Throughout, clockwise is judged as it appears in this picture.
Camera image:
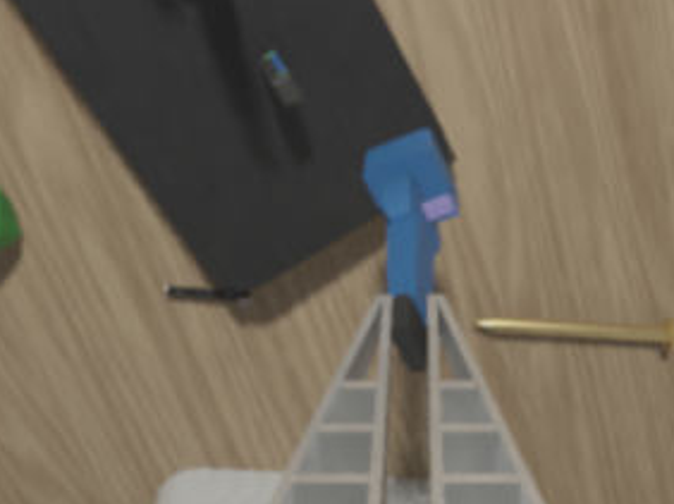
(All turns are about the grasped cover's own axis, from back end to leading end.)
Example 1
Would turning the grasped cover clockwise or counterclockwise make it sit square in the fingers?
Clockwise
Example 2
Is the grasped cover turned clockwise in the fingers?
No
